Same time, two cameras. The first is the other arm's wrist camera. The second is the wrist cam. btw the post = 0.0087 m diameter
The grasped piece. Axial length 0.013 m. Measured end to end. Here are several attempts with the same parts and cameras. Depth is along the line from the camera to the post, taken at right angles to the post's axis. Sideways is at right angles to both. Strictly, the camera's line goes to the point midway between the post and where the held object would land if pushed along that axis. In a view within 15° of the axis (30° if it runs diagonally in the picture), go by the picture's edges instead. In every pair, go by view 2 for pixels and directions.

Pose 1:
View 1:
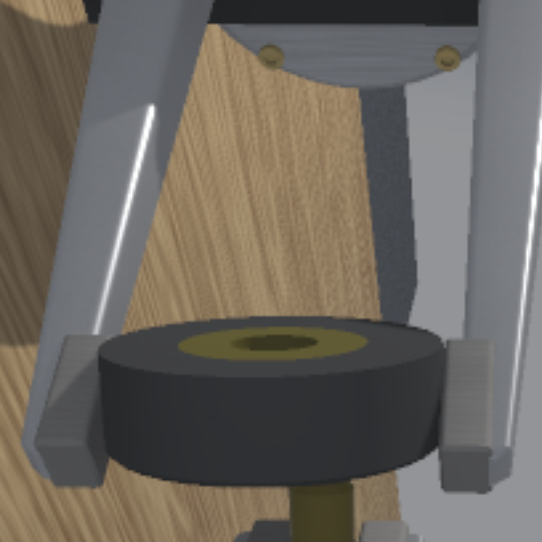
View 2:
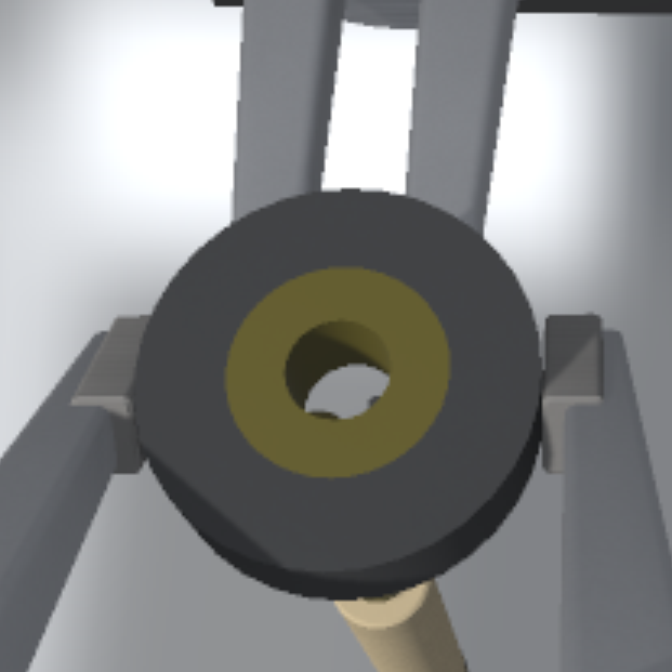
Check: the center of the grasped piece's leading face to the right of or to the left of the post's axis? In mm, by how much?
5.6 mm right
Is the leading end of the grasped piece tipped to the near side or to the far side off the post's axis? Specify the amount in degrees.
0 deg
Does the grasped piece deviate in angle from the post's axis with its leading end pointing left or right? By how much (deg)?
0 deg

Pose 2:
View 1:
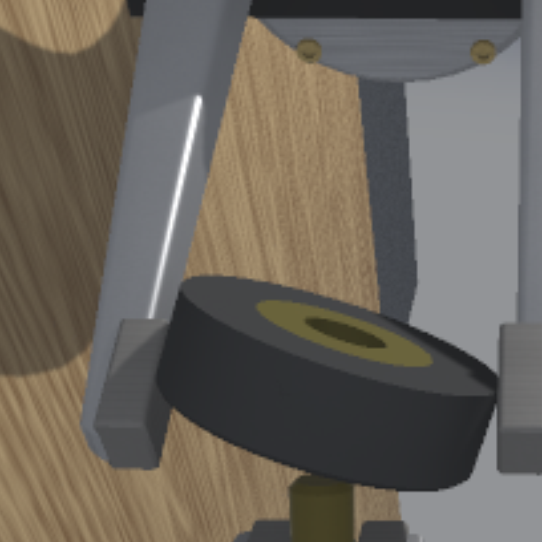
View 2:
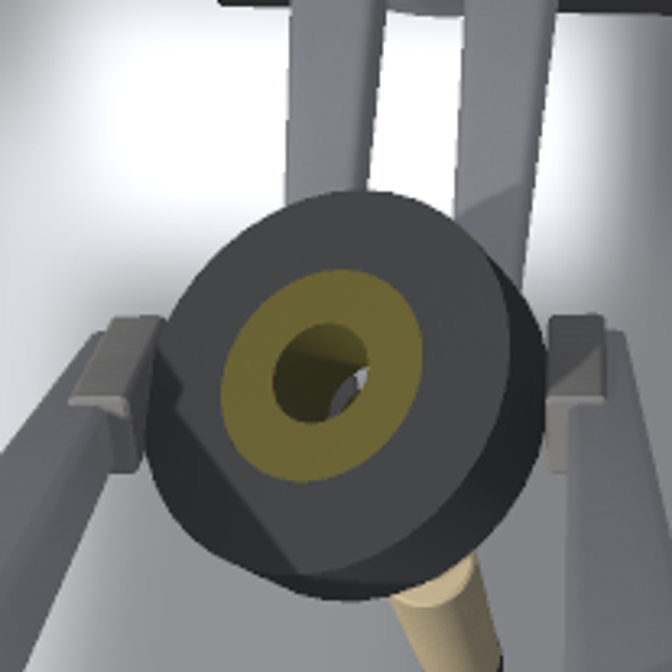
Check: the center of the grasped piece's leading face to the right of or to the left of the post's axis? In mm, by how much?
0.0 mm
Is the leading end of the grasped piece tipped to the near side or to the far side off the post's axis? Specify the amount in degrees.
7 deg to the near side
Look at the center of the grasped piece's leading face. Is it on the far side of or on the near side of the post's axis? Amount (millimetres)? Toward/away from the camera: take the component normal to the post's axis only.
1.9 mm to the near side
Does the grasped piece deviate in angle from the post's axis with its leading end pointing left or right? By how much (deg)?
17 deg right

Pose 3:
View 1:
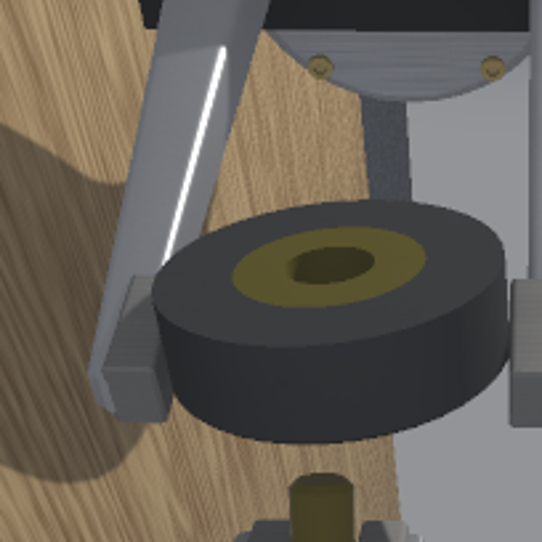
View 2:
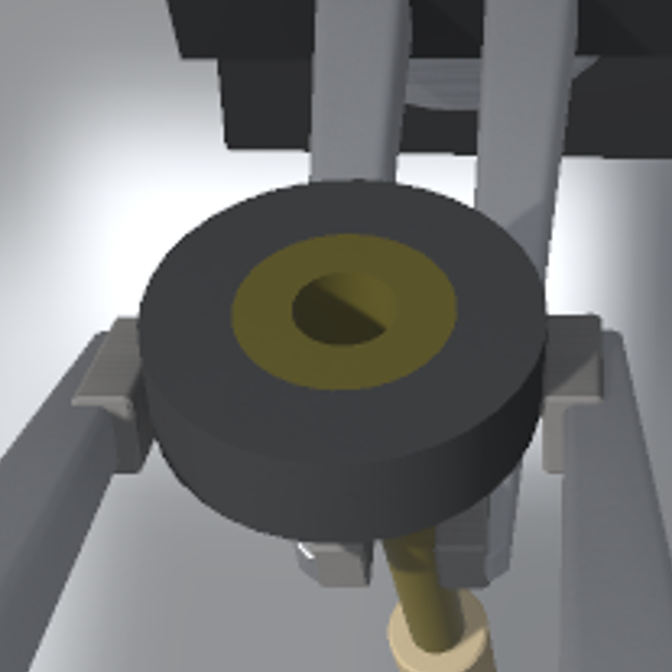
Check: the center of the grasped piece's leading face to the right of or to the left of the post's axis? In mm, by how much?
2.9 mm left
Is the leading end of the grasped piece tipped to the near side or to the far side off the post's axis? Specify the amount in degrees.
15 deg to the near side
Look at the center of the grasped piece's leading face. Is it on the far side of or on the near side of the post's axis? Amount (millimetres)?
2.5 mm to the far side
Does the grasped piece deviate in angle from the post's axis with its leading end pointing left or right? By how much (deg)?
9 deg left

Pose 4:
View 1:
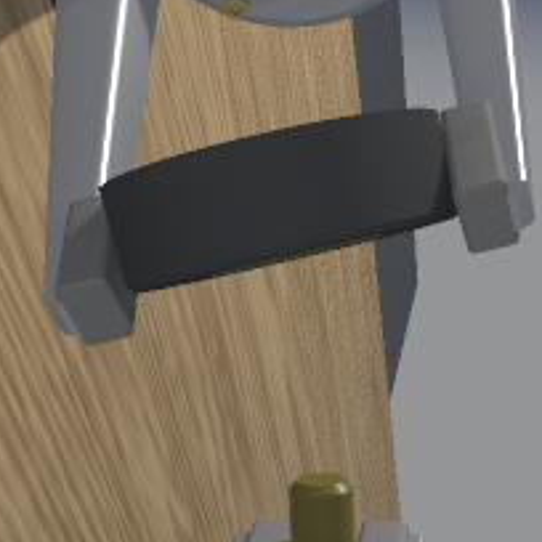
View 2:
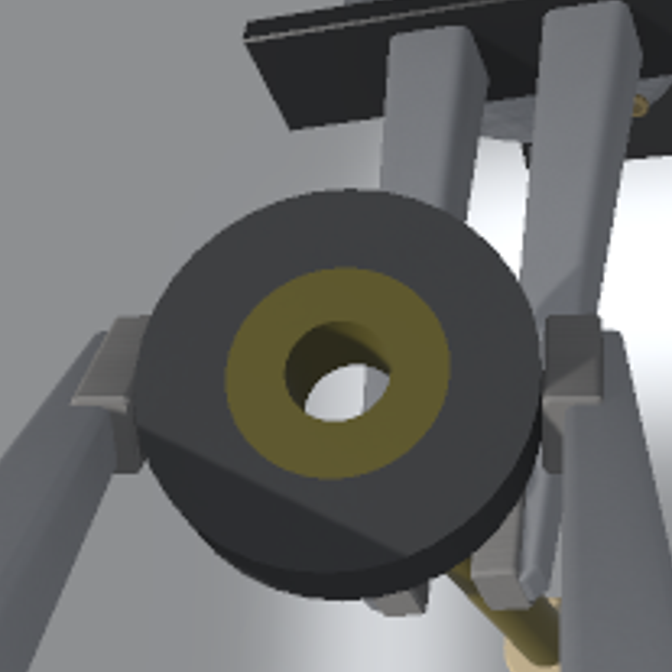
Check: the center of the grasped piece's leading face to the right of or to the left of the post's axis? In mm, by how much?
2.3 mm right
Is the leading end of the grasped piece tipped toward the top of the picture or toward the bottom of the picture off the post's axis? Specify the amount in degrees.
6 deg up
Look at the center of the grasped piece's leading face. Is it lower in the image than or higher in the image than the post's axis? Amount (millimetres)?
1.1 mm lower
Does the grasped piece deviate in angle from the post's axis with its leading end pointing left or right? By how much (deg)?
14 deg left

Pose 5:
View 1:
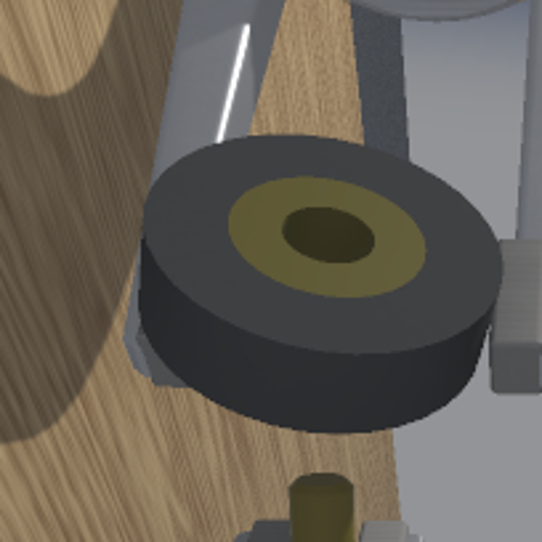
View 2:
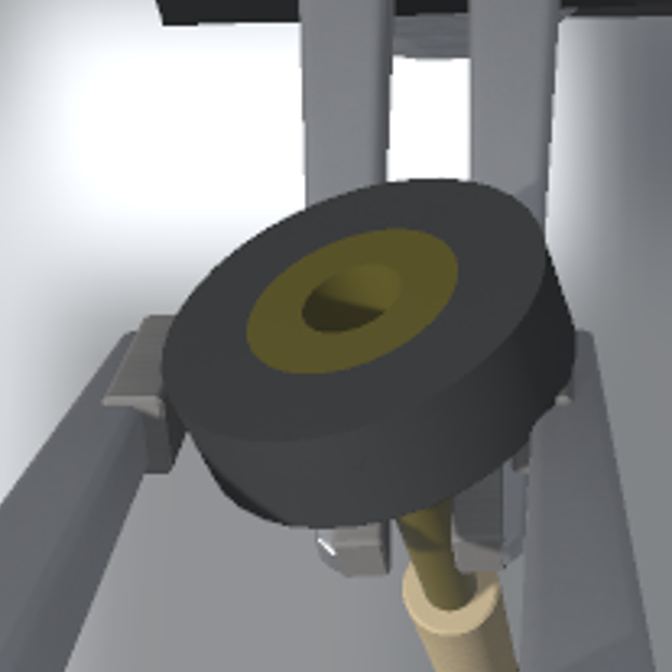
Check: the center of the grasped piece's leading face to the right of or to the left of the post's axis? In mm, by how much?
0.6 mm right
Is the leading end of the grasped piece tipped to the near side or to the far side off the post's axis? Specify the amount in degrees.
31 deg to the near side
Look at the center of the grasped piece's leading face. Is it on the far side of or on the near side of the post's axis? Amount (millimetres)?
1.7 mm to the far side
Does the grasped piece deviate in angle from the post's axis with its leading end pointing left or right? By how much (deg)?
5 deg right

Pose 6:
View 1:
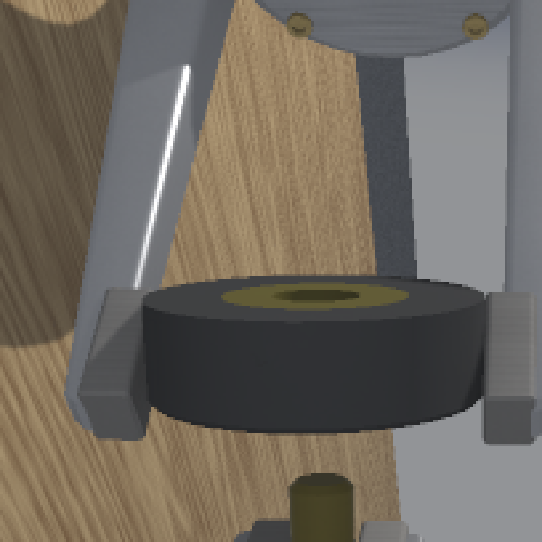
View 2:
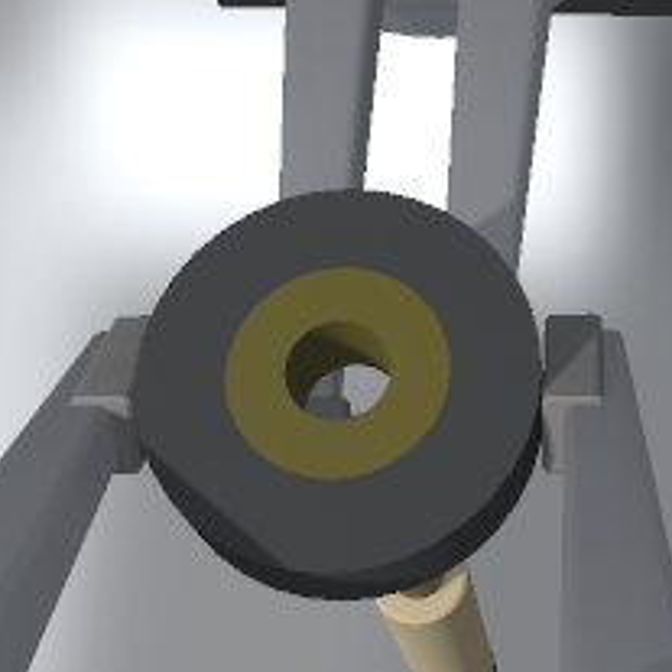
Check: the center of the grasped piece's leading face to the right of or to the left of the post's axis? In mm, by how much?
0.0 mm
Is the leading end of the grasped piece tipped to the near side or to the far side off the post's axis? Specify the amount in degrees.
0 deg
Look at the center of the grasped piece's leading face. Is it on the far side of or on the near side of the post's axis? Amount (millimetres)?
0.0 mm
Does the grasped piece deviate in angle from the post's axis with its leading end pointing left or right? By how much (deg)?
0 deg
